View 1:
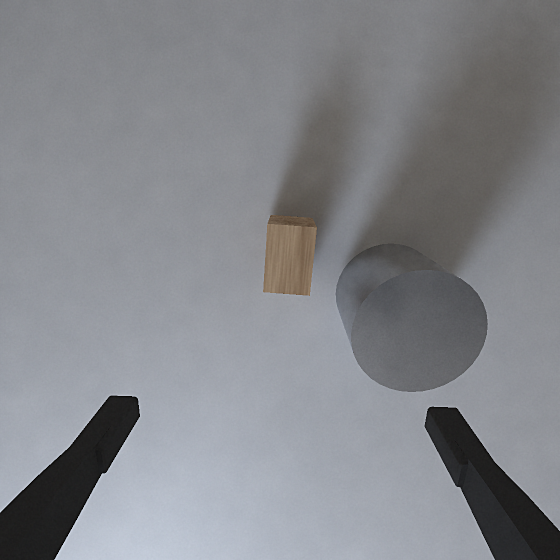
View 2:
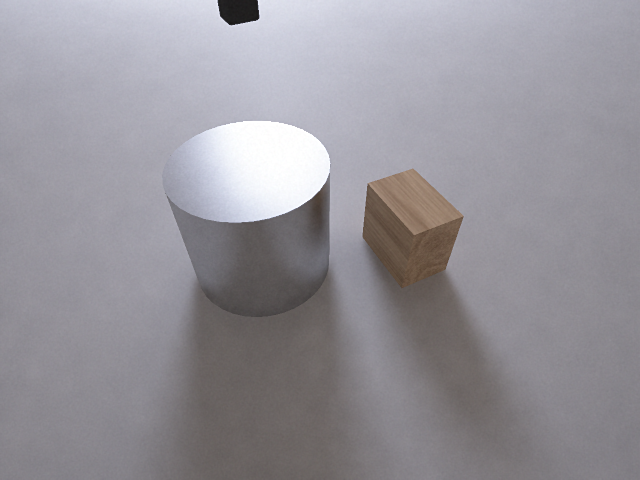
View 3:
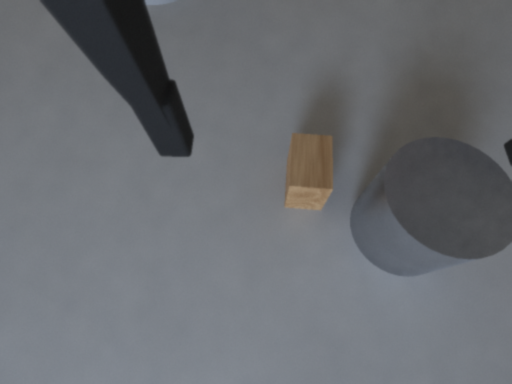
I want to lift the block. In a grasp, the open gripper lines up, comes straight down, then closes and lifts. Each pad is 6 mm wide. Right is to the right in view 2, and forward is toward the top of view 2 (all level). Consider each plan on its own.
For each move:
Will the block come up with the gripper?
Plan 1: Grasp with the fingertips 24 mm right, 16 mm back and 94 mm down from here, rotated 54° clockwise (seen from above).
No.
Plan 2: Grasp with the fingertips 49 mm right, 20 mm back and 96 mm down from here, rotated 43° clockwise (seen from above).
No.
